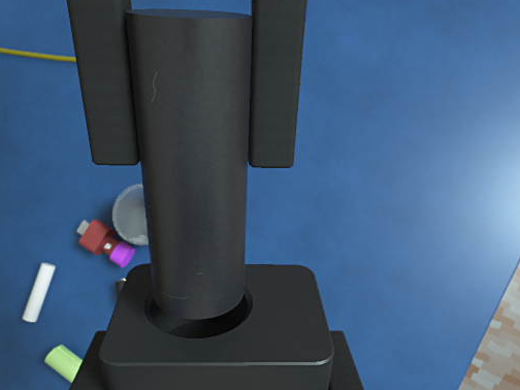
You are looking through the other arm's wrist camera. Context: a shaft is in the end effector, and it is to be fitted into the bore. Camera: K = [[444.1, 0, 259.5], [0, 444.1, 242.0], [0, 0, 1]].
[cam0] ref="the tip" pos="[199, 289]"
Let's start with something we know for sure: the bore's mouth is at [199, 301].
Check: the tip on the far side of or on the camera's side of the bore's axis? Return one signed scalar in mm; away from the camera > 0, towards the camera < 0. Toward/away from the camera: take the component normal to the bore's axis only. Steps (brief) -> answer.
Tip at [199, 289], bore at [199, 301]
Gap along the axis ≈ 7.4 mm
Pushed straight in, it lands at [200, 314]
Its miss has a component of 13.3 px towards the camera
Scale that way ≈ 2.55 px/mm
Offset = 13.3 / 2.55 = 5.2 mm
Answer: -5.2
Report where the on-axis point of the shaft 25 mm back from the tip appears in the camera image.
[196, 191]
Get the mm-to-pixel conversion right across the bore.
4.0
